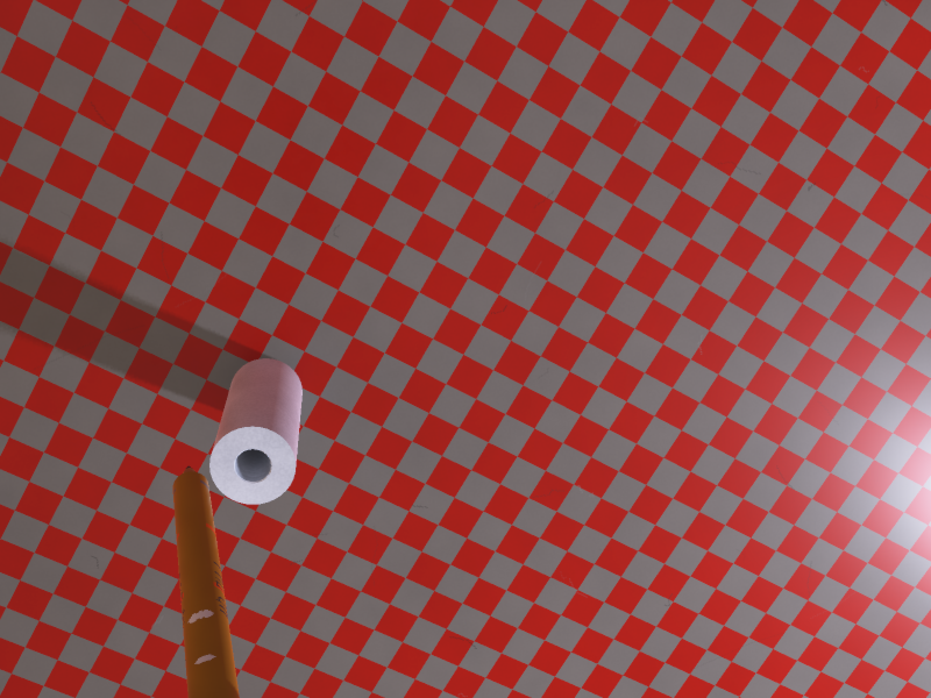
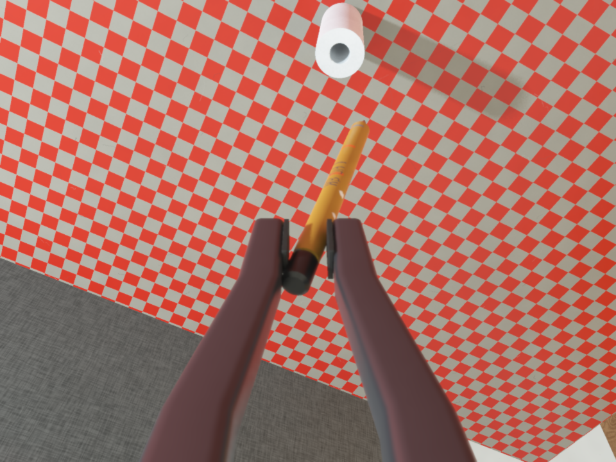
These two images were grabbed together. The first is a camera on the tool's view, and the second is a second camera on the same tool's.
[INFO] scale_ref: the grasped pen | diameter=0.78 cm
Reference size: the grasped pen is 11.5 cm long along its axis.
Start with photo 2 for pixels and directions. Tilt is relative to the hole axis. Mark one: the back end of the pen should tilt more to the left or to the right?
right

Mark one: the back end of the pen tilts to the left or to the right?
left

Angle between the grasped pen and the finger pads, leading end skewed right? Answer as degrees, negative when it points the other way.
14

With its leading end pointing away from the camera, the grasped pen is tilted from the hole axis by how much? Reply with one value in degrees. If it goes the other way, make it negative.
1

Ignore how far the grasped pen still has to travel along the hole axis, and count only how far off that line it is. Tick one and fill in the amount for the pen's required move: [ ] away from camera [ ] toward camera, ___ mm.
Toward camera, 17.8 mm
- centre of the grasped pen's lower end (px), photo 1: (188, 467)
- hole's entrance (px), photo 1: (252, 466)
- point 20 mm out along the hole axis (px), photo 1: (247, 497)
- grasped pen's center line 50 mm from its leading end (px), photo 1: (200, 577)
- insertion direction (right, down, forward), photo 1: [-0.11, -0.30, 0.95]
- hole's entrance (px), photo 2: (339, 53)
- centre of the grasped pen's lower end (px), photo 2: (364, 121)
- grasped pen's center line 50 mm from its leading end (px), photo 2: (342, 172)
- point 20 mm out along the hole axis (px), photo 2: (338, 66)
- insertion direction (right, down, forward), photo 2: [0.07, -0.56, 0.83]
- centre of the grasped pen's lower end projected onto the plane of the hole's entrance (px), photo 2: (362, 89)
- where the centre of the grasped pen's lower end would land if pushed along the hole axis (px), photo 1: (208, 406)
